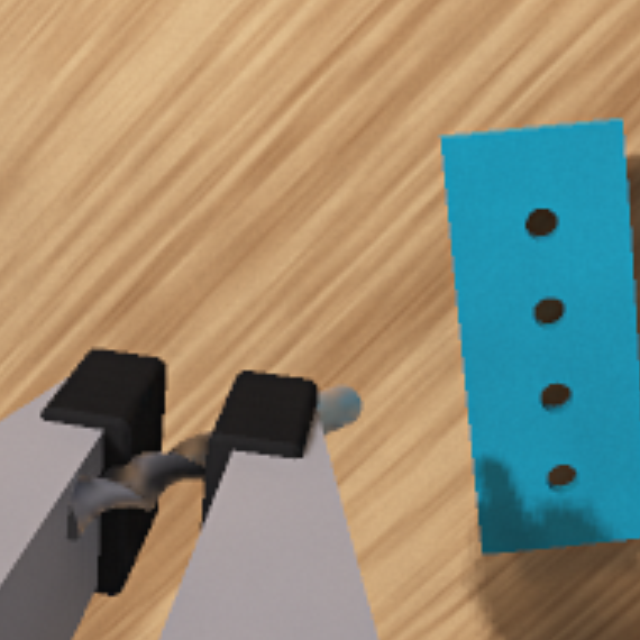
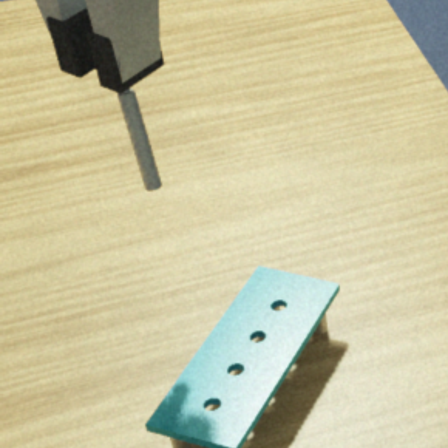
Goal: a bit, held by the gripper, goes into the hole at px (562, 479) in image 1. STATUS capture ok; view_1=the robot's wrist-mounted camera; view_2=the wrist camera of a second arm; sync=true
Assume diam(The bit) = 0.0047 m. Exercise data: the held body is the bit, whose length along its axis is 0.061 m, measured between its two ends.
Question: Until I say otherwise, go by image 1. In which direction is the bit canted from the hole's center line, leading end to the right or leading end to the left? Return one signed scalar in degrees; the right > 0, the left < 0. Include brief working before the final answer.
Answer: Leading end at [344, 404]
50 mm back along its center line: [131, 486]
If it were straight, that would be at [302, 627]
The difference has a component of 159.8 px to the left
At about 12.11 px/mm, that's 159.8 / 12.11 = 13.2 mm
Its back end leans asin(13.2 / 50) = 15° that way, so its leading end points to the right
=> 15
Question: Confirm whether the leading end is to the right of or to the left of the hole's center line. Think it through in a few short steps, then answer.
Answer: Leading end at [344, 404], hole at [562, 479]
Gap along the axis ≈ 42.8 mm
Pushed straight in, it lands at [364, 299]
Its miss has a component of 188.3 px to the left
Scale that way ≈ 6.62 px/mm
Offset = 188.3 / 6.62 = 28.4 mm
=> left
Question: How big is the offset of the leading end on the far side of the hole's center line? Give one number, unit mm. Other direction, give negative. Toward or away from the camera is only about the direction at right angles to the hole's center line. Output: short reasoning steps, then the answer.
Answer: Image 1: leading end at [344, 404], hole at [562, 479]
Image 2: leading end at [154, 188], hole at [212, 404]
Let g be the gap along the axis, d the offset away from image 1's camera, and s the offset to the right in image 1
s ≈ -28.4 mm
In image 1 it looks -13.6 mm out along the axis: 0.43 g + 0.89 d + 0.15 s = -13.6
In image 2 it looks 60.0 mm out along the axis: 0.7 g - 0.56 d - 0.45 s = 60.0
Solving: g = 42.6 mm, d = -31.1 mm
=> -31.1
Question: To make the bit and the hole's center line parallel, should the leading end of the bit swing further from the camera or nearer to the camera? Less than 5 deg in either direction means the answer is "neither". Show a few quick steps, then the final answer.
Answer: Leading end at [344, 404]
50 mm back along its center line: [131, 486]
If it were straight, that would be at [302, 627]
The difference has a component of 126.8 px nearer to the camera
At about 10.86 px/mm, that's 126.8 / 10.86 = 11.7 mm
Its back end leans asin(11.7 / 50) = 14° that way, so its leading end points further from the camera
=> nearer
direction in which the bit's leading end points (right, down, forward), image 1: [0.28, 0.06, 0.96]
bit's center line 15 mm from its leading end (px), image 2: [138, 136]
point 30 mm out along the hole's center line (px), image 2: [194, 323]
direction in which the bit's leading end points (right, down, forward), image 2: [0.17, 0.91, 0.39]
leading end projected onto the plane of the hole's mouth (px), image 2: [181, 305]
